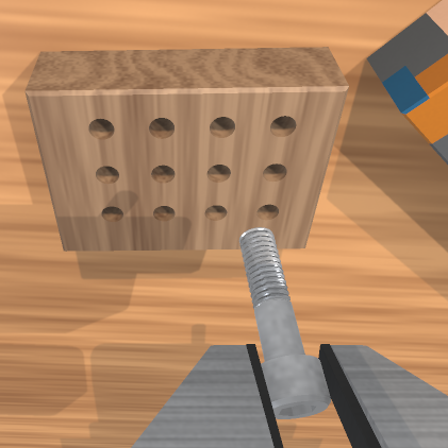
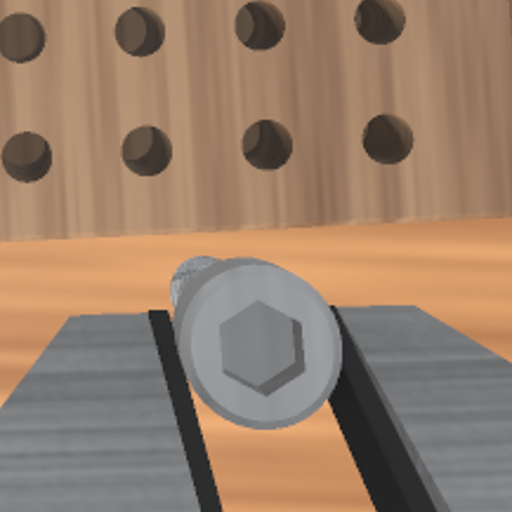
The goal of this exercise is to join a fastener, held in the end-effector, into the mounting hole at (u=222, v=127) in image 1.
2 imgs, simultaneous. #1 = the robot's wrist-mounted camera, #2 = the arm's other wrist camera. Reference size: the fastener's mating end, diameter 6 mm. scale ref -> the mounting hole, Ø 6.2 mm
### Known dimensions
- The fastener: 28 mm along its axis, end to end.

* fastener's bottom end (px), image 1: [256, 236]
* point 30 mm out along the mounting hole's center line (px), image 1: [235, 215]
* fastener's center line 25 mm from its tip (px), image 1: [291, 385]
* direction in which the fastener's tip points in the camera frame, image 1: [-0.08, -0.77, 0.63]
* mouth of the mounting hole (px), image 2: [146, 151]
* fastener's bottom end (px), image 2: [204, 291]
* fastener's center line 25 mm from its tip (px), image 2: [253, 339]
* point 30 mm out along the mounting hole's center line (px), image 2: [194, 190]
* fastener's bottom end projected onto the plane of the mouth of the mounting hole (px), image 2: [135, 205]
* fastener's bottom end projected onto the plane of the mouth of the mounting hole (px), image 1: [231, 104]
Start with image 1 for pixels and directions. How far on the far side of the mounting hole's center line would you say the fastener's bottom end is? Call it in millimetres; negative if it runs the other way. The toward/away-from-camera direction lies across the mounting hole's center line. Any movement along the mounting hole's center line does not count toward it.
-6.0
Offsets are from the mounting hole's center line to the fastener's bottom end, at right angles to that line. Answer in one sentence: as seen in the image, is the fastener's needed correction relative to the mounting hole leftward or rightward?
Its needed correction is leftward.
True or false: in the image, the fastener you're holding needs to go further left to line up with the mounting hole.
True
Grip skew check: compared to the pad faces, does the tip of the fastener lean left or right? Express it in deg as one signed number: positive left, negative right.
4
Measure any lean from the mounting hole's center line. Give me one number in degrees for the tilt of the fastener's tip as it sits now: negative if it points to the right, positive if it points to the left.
+3°
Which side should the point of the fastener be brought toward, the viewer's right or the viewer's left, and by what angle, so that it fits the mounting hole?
The viewer's right, 3°
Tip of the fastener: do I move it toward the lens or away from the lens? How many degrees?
Away from the lens, 8°
